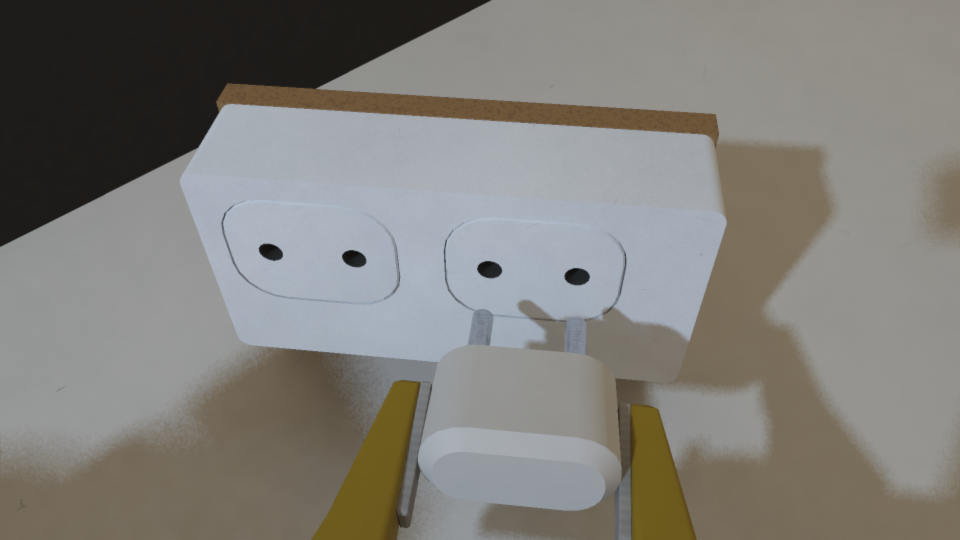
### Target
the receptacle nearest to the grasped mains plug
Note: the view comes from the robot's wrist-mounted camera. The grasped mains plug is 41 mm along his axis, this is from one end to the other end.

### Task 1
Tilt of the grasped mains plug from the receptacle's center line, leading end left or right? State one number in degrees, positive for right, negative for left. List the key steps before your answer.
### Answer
Leading end at [529, 319]
30 mm back along its center line: [521, 429]
If it were straight, that would be at [517, 448]
The difference has a component of 2.1 px right
At about 5.69 px/mm, that's 2.1 / 5.69 = 0.4 mm
Its rear end leans asin(0.4 / 30) = 1° that way, so its leading end points left
So: -1
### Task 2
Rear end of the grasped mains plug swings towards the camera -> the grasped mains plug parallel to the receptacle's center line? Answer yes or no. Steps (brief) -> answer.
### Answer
Leading end at [529, 319]
30 mm back along its center line: [521, 429]
If it were straight, that would be at [517, 448]
The difference has a component of 16.9 px towards the camera
At about 2.98 px/mm, that's 16.9 / 2.98 = 5.7 mm
Its rear end leans asin(5.7 / 30) = 11° that way, so its leading end points away from the camera
So: No
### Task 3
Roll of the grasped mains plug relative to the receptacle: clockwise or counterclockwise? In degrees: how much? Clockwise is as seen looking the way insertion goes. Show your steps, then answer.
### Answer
Across its leading end, its midline runs from [473, 314] to [585, 324]
Matched to the receptacle, that would run from [473, 315] to [585, 323]
So it's rolled about 1° clockwise
So: Clockwise, 1°
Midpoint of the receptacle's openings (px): [533, 273]
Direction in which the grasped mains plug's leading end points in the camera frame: [0.10, -0.58, 0.81]
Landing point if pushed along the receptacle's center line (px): [533, 273]
